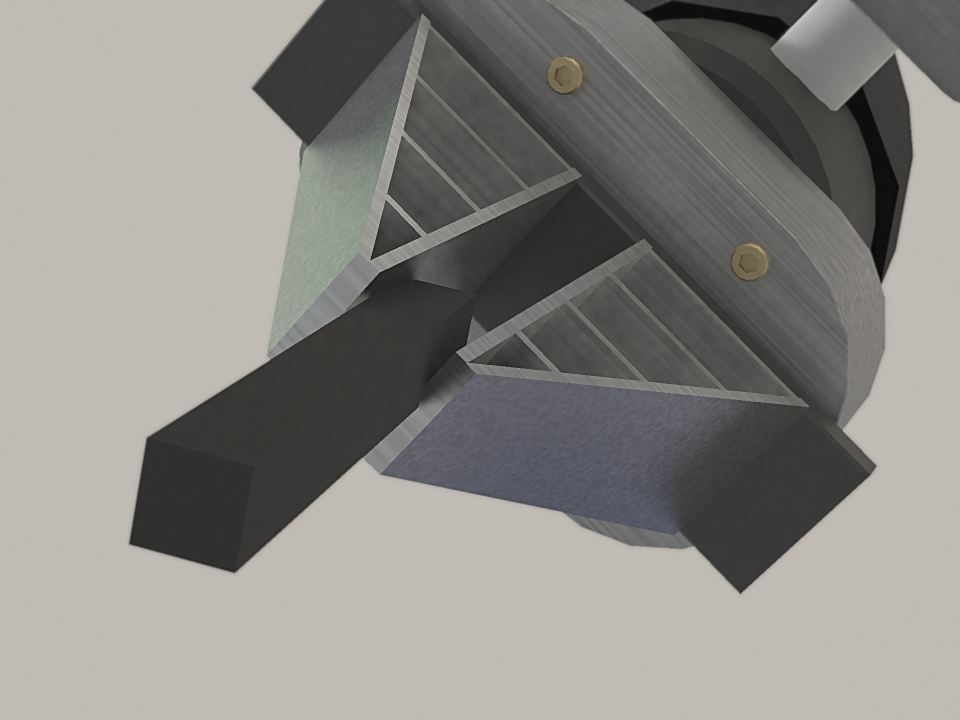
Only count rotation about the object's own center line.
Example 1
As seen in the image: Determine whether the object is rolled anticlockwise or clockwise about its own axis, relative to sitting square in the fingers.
Anticlockwise
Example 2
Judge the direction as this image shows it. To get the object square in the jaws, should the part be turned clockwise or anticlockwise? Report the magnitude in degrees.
Clockwise, 32 degrees
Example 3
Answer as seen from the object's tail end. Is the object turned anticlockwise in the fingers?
No
